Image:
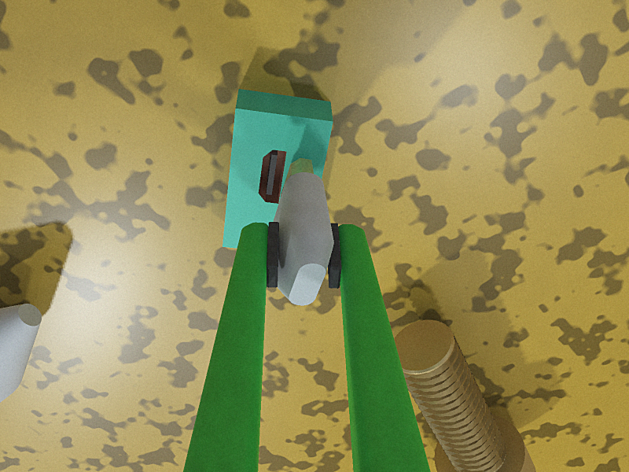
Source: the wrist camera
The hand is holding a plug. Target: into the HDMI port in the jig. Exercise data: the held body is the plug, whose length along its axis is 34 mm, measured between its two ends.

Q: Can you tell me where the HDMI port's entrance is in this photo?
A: (271,177)

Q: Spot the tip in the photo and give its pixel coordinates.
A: (294,181)

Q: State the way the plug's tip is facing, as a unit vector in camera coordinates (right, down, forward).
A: [-0.10, -0.67, 0.74]

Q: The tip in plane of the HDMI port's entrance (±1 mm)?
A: Yes

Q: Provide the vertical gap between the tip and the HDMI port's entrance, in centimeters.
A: 0.08 cm

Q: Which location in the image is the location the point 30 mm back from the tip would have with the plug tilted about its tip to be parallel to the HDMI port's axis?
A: (295,259)

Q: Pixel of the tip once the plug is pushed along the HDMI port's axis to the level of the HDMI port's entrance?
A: (294,179)

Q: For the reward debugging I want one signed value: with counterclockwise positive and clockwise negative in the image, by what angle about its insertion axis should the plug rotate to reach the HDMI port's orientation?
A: 6°

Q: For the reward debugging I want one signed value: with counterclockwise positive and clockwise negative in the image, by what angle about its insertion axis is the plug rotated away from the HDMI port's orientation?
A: -6°

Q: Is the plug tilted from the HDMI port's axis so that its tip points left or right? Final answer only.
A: Left

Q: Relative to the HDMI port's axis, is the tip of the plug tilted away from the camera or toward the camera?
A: Toward

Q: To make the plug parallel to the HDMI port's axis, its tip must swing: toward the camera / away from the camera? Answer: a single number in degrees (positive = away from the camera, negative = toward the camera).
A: 5

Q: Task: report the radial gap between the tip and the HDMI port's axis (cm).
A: 0.55 cm
